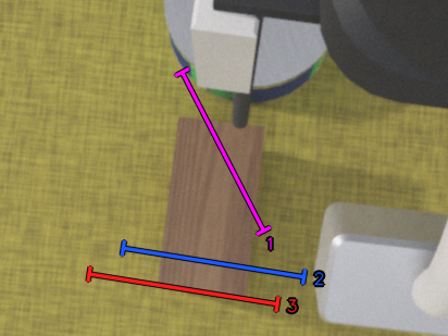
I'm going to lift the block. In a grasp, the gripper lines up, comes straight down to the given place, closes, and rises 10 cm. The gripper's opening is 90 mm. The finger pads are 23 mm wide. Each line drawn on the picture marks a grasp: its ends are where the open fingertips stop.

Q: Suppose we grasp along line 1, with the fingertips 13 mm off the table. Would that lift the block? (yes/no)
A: no
